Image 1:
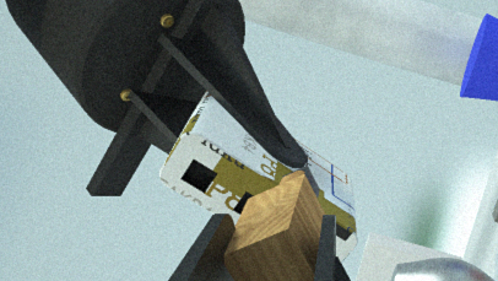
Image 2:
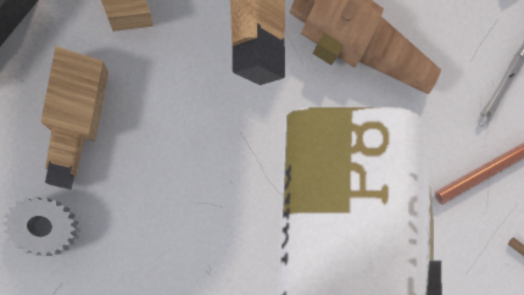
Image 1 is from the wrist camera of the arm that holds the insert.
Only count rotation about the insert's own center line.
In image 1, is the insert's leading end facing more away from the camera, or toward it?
Away
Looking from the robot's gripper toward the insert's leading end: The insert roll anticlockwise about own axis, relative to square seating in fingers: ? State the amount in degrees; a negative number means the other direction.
25
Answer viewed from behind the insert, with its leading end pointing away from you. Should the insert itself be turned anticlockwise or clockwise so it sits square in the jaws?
Clockwise
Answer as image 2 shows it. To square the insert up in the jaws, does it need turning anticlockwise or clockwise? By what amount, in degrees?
25° anticlockwise
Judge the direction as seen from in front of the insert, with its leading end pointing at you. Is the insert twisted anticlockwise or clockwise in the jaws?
Clockwise
